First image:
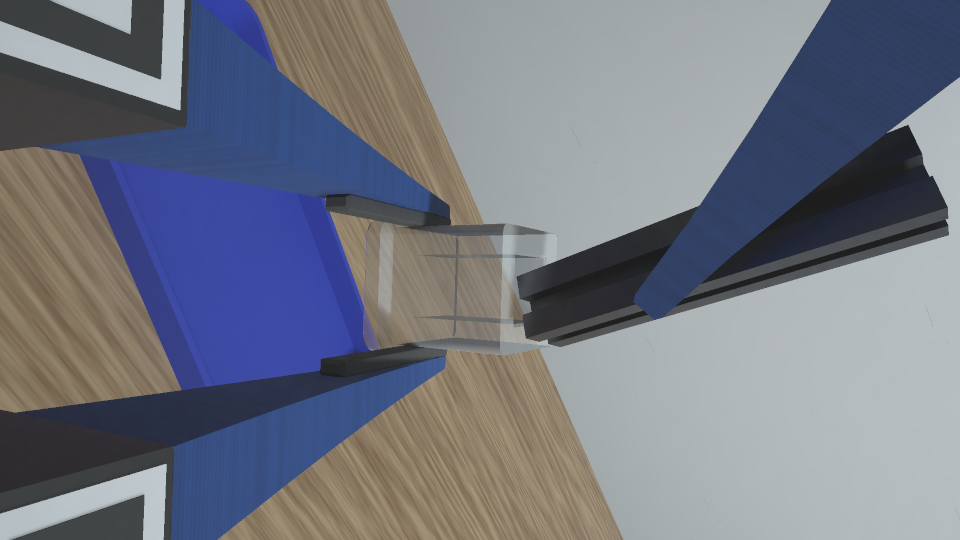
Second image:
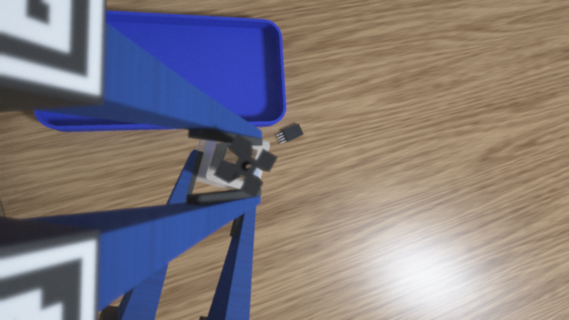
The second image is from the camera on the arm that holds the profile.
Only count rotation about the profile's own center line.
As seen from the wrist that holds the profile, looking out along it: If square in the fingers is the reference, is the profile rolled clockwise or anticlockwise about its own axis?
Clockwise
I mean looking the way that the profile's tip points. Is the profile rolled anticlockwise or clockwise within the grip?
Clockwise
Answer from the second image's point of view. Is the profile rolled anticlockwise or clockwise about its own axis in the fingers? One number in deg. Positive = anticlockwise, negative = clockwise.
-28
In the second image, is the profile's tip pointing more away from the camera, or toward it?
Away
